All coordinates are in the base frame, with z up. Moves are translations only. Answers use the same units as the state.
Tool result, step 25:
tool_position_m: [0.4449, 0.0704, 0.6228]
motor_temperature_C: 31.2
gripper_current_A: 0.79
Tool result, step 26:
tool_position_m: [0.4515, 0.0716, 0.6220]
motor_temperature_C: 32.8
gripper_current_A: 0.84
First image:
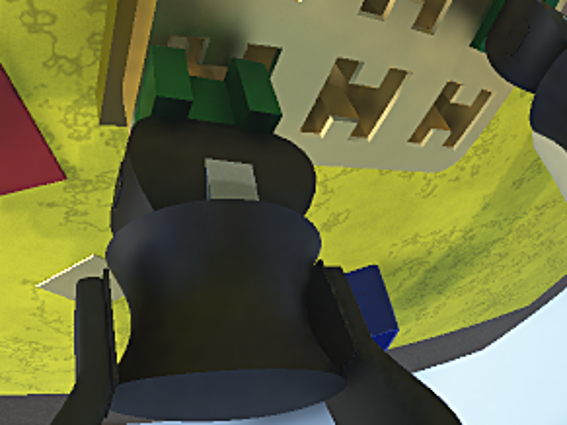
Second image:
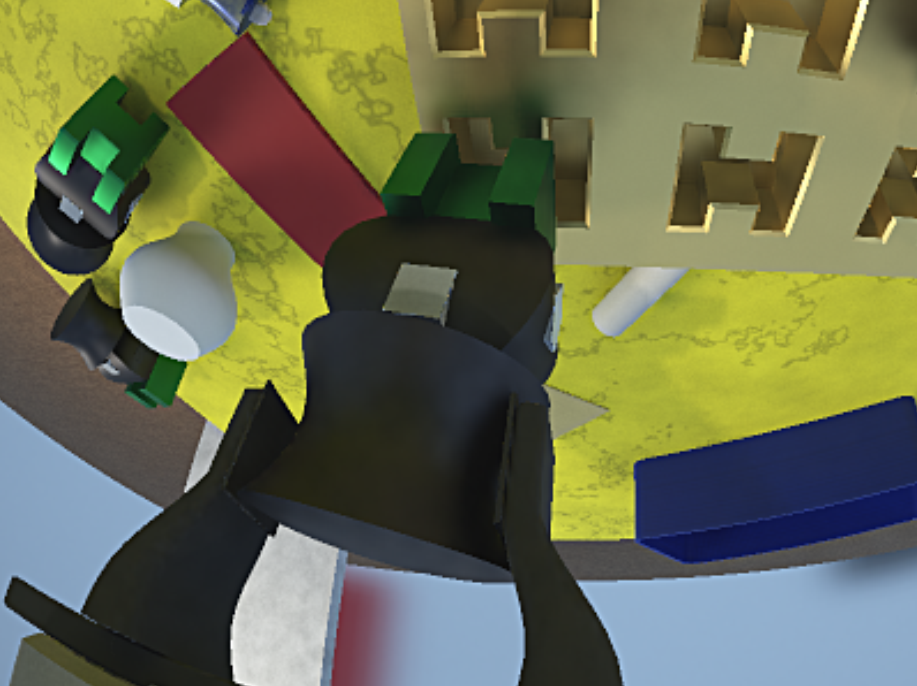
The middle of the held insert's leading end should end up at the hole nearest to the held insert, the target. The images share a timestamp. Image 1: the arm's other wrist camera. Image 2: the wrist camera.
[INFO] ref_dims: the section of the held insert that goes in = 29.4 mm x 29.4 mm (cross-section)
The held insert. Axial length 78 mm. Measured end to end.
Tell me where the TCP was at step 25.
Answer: [0.4449, 0.0704, 0.6228]
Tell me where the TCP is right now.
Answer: [0.4515, 0.0716, 0.6220]
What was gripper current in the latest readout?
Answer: 0.84 A
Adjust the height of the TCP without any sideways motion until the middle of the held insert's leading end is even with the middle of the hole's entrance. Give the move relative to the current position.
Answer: [0.0000, 0.0000, -0.0036]
